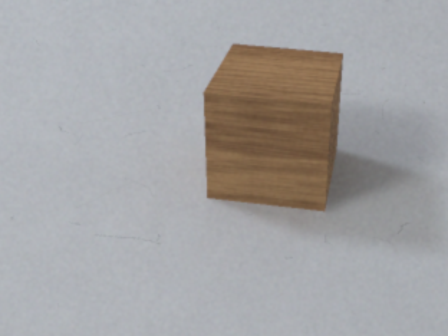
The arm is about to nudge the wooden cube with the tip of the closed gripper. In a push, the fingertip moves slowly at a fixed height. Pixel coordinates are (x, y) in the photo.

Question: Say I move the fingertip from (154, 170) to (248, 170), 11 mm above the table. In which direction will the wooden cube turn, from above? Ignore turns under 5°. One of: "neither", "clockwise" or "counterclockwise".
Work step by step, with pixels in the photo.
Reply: In the photo, it goes mostly right.
The center of mass is at (276, 123). Projected to the push's height, it's at (276, 154).
The push's line passes below the center of mass.
Pushing right, below the center of mass, turns it counterclockwise.
Answer: counterclockwise
